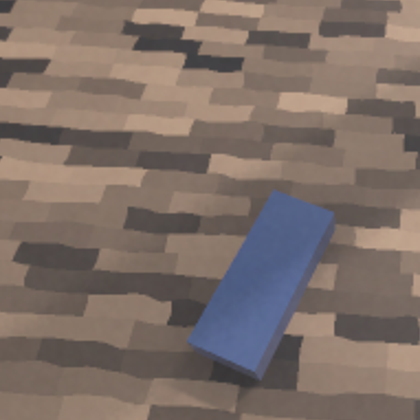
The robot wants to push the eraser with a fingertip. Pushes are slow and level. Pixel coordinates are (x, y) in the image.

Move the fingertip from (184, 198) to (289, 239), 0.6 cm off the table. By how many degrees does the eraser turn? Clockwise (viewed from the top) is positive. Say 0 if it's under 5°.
27
